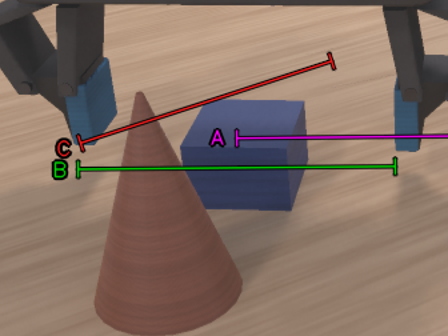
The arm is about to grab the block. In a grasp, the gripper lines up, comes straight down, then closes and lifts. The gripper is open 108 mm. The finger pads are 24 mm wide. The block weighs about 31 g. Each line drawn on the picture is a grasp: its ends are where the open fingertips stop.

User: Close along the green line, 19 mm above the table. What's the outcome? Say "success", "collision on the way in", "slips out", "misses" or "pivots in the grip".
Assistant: success
